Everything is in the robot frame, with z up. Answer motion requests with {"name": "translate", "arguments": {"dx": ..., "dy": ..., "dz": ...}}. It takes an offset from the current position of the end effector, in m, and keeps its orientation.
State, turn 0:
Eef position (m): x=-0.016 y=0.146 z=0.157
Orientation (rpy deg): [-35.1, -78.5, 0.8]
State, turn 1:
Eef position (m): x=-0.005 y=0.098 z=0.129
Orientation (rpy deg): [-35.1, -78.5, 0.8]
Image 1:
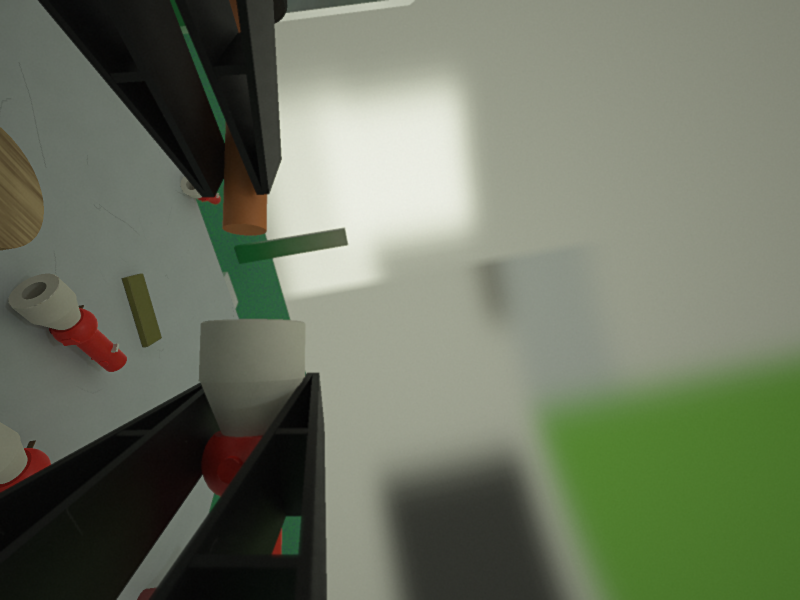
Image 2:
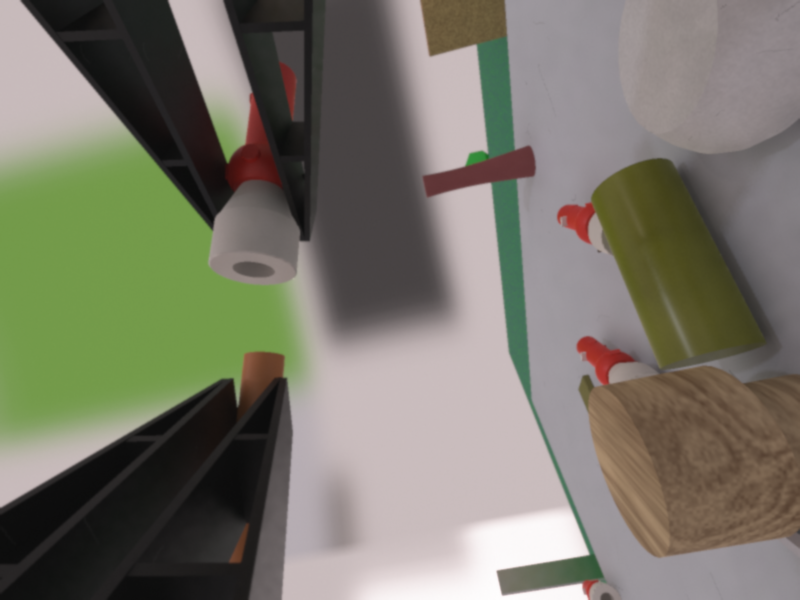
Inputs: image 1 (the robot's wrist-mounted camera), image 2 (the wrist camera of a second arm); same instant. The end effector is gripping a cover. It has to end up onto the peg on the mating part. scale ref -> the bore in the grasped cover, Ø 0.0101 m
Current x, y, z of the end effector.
x=-0.005 y=0.098 z=0.129
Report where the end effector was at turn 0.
x=-0.016 y=0.146 z=0.157
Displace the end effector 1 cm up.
{"name": "translate", "arguments": {"dx": 0.000, "dy": 0.000, "dz": 0.010}}
